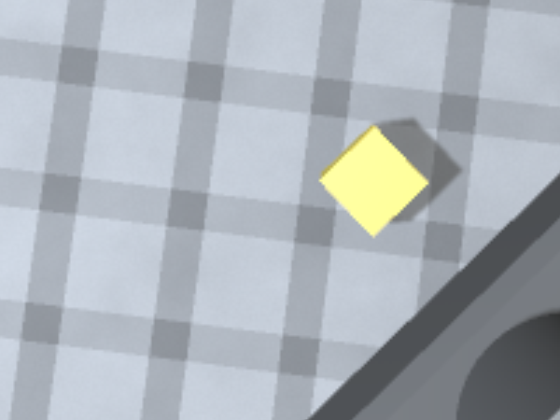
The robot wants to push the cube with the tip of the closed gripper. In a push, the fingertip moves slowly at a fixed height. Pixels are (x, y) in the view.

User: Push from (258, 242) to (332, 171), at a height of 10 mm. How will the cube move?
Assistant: It slides, and turns clockwise by about 30° (seen from above).
